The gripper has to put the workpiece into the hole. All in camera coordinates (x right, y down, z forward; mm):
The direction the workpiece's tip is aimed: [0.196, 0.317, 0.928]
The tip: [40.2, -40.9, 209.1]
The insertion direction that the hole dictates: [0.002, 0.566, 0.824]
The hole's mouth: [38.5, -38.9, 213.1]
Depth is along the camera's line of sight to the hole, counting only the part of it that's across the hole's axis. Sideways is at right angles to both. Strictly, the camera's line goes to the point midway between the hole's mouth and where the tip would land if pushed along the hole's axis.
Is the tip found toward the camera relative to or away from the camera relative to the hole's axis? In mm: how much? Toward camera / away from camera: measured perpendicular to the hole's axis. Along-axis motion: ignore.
toward, 0.1 mm
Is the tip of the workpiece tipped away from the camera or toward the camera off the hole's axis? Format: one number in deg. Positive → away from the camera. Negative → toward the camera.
17.8
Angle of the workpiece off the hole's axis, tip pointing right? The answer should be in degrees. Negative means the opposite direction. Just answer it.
7.1
